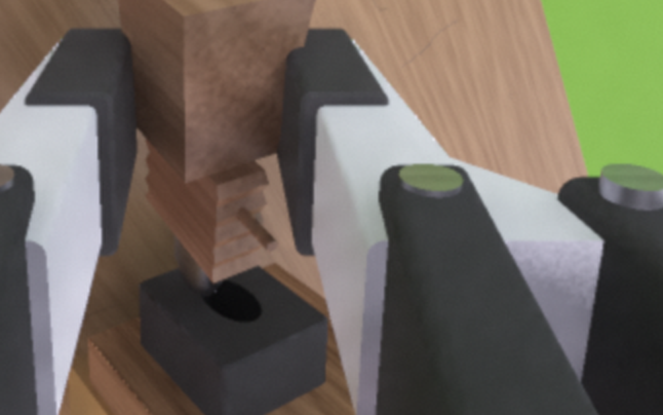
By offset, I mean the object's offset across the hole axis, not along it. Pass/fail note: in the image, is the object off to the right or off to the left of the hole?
Off to the left
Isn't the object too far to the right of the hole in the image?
No
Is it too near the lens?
No
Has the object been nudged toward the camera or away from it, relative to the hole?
Away from it
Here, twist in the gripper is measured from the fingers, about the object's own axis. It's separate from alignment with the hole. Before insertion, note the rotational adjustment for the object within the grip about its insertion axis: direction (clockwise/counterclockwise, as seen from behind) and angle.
Clockwise, 30°
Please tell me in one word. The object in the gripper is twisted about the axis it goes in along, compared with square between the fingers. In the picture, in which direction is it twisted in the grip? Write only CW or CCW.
CCW
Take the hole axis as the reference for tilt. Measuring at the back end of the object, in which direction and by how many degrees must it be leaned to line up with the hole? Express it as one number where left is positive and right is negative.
+3°
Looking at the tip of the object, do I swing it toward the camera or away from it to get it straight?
Toward
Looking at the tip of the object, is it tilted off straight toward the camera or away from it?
Away
